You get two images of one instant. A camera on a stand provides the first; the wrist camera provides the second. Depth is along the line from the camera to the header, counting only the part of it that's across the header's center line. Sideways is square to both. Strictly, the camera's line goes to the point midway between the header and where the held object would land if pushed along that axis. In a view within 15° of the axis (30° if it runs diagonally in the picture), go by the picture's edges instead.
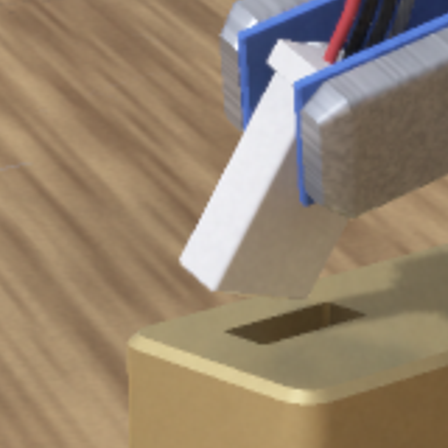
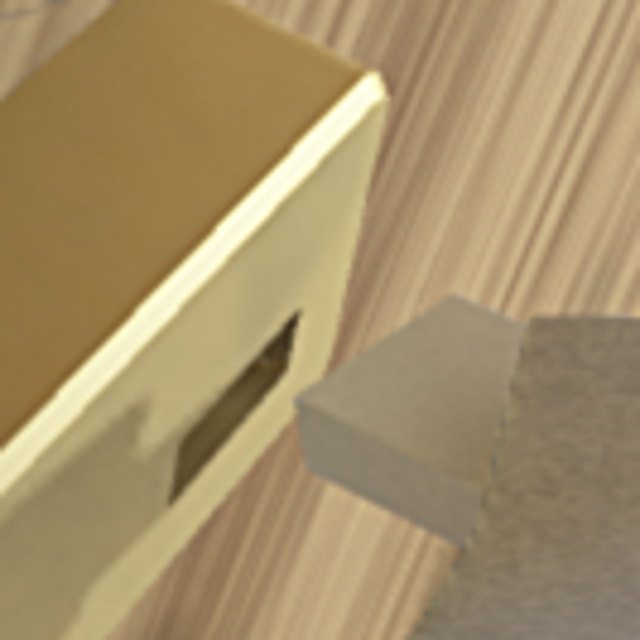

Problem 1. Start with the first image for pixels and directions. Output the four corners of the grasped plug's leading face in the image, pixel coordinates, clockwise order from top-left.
(175, 262), (271, 271), (307, 302), (211, 294)

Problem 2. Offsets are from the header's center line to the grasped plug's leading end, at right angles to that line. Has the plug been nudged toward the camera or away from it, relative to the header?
Toward it

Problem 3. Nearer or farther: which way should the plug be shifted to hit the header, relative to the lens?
Farther

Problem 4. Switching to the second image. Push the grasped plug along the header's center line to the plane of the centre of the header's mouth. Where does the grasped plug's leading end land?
(296, 336)

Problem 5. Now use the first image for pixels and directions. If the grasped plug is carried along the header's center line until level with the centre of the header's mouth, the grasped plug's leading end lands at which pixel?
(242, 338)

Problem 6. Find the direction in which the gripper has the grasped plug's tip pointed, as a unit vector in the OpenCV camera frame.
[-0.46, 0.83, 0.32]

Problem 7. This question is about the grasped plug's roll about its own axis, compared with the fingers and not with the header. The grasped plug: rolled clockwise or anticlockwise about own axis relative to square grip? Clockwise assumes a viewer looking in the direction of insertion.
Anticlockwise

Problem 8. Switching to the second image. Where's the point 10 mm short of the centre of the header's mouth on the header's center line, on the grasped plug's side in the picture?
(426, 505)

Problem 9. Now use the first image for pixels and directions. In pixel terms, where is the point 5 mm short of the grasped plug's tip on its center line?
(271, 226)

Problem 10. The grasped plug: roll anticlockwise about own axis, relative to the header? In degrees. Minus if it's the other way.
1

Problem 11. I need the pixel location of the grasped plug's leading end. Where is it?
(242, 282)

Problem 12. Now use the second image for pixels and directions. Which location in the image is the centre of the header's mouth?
(235, 405)

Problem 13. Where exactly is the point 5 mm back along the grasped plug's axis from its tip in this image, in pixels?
(455, 415)

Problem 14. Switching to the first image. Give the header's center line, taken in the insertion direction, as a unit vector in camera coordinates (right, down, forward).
[-0.02, 0.95, 0.33]

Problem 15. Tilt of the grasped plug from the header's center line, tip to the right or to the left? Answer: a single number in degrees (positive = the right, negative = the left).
-26

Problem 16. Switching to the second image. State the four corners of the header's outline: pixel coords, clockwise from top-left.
(302, 303), (287, 372), (167, 511), (179, 442)

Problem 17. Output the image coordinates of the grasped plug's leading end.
(378, 379)

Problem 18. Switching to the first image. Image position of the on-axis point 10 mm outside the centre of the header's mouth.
(296, 199)

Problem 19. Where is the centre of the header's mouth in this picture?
(296, 323)
